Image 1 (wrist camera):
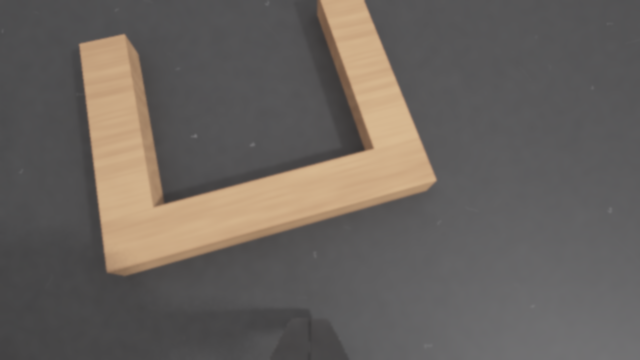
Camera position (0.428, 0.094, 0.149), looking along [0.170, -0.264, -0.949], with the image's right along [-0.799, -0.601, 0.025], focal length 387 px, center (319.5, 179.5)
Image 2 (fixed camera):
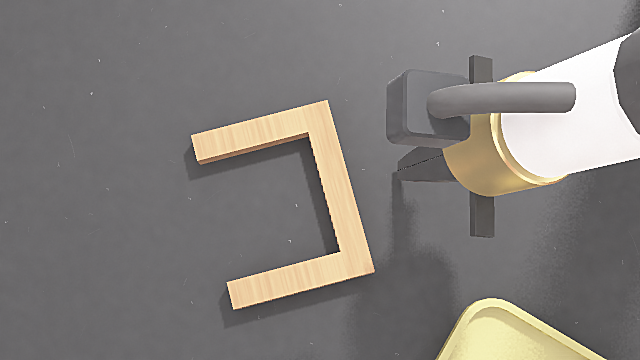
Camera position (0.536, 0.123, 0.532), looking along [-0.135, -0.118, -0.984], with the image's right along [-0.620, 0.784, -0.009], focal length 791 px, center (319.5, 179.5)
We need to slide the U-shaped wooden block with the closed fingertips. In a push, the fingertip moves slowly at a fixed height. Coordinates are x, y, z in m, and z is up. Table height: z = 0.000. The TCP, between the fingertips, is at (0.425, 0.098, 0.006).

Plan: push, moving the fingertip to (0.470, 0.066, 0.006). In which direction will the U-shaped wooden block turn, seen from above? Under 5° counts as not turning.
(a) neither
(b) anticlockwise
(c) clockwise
a

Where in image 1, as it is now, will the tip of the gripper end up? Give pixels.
(269, 179)

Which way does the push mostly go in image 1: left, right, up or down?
up

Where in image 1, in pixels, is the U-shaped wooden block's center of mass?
(258, 142)
